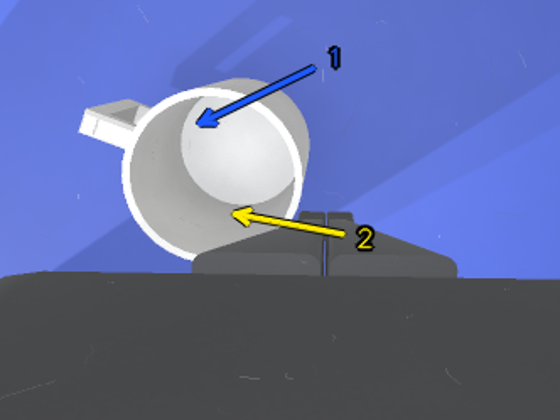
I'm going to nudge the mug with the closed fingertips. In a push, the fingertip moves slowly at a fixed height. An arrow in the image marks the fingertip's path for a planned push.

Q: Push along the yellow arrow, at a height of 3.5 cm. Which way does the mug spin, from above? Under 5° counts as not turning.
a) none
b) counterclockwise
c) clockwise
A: c
